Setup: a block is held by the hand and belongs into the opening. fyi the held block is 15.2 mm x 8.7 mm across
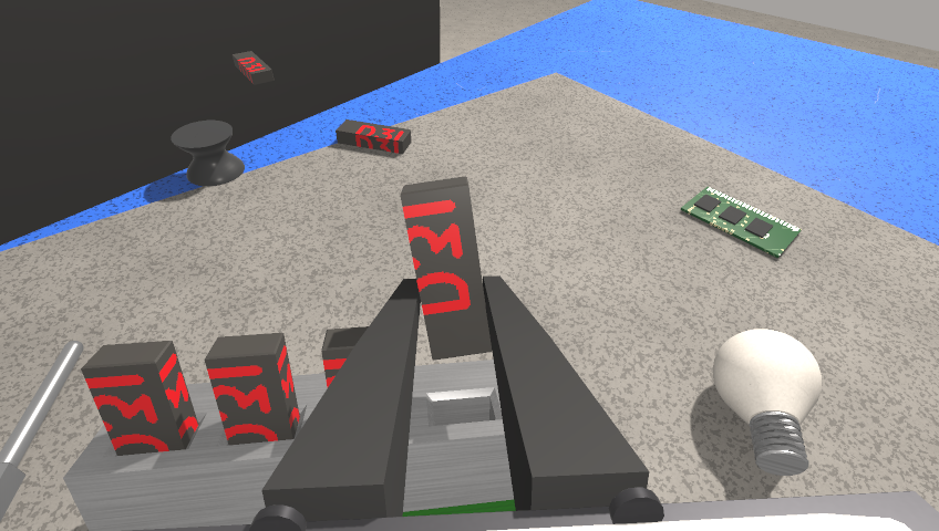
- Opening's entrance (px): (463, 405)
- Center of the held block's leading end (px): (461, 347)
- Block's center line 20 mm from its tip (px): (450, 277)
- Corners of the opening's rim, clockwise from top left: (432, 396), (490, 391), (496, 415), (434, 421)
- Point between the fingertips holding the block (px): (452, 283)
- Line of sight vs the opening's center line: 49 degrees
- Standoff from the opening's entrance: 0.015 m
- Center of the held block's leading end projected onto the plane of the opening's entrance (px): (462, 393)
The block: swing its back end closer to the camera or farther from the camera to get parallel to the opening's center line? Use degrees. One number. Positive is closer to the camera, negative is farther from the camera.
3
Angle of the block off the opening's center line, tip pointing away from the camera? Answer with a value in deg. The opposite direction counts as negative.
-3
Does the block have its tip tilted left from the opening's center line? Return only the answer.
No
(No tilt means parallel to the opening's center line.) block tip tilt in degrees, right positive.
8
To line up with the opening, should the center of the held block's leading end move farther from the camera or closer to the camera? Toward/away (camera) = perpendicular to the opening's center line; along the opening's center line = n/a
Closer
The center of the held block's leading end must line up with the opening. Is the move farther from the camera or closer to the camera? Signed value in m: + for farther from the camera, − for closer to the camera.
-0.005
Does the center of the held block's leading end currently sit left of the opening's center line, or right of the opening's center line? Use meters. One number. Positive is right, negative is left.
0.000
